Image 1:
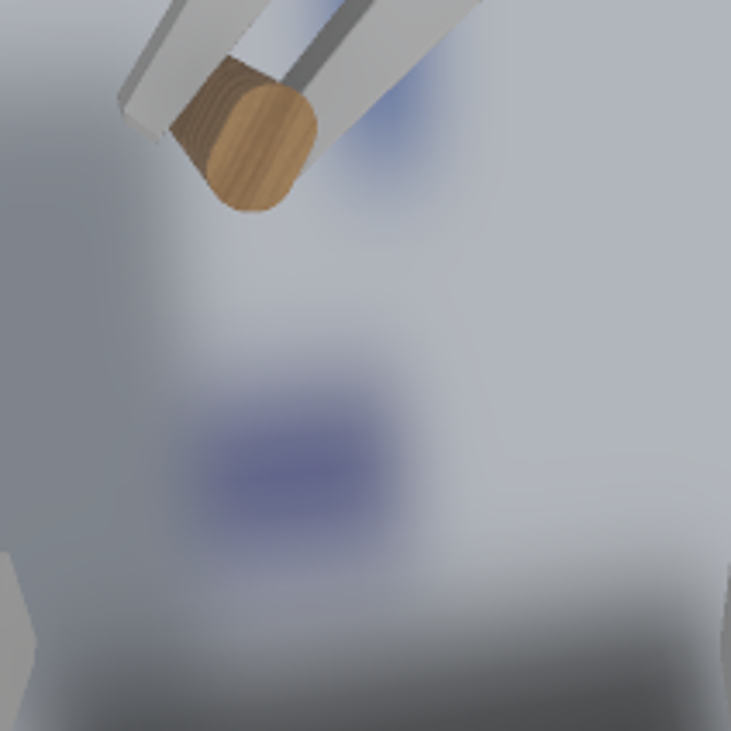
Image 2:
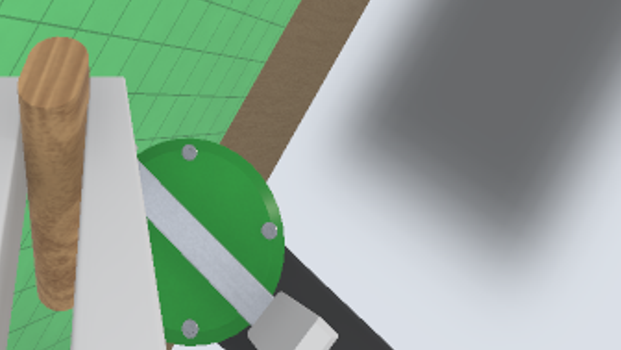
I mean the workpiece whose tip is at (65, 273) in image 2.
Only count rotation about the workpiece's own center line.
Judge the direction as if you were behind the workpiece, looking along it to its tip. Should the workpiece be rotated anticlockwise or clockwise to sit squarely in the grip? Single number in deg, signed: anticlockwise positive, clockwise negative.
11

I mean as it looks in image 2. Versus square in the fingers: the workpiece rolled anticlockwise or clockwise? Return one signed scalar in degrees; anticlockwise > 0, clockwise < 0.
-11

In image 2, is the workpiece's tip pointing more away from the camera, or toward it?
Away

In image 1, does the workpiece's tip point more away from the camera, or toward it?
Toward
